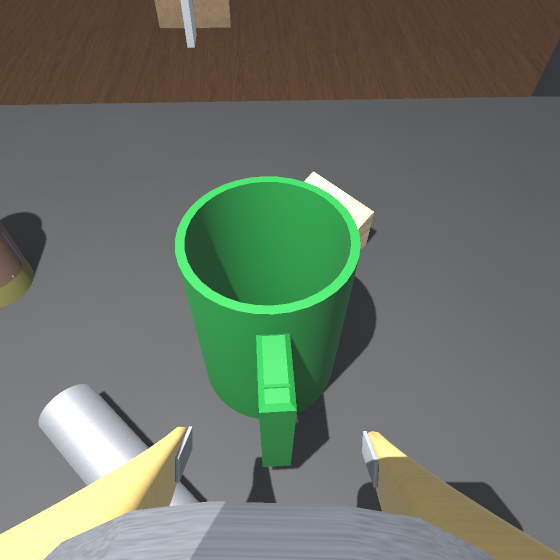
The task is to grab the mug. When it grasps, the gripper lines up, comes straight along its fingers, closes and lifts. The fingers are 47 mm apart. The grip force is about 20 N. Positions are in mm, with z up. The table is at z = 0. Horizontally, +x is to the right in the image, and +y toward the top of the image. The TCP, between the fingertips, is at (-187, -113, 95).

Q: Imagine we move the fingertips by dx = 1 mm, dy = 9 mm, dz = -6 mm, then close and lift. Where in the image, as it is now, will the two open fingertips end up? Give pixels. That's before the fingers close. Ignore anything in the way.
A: (202, 413) and (359, 417)

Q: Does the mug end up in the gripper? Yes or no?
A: No
